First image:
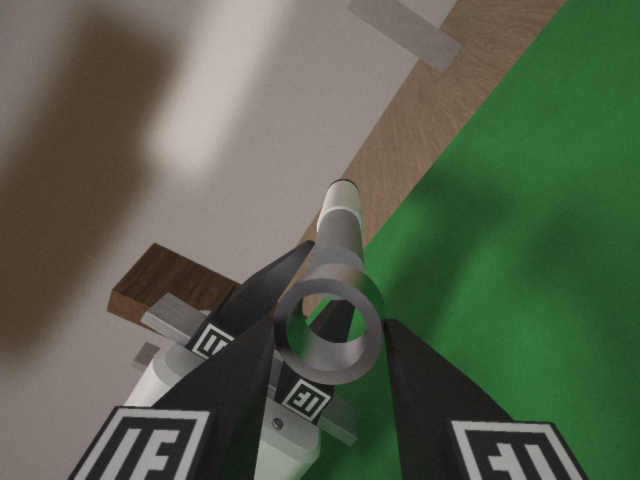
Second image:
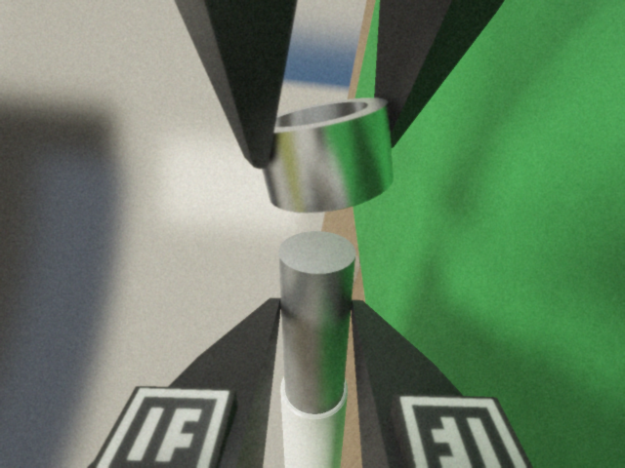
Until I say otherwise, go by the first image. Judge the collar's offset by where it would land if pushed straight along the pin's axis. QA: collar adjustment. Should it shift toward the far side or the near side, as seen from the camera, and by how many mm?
Near side, 3 mm
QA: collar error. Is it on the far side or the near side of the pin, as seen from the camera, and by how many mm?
Far side, 3 mm
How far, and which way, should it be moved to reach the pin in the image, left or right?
1 mm left
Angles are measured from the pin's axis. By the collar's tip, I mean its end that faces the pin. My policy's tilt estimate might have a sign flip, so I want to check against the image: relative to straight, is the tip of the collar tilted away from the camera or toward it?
The tip is tilted away from the camera.
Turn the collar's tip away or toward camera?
toward
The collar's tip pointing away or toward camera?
away
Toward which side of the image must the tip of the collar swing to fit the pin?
Left
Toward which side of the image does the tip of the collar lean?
Right
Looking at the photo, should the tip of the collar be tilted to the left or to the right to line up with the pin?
To the left.
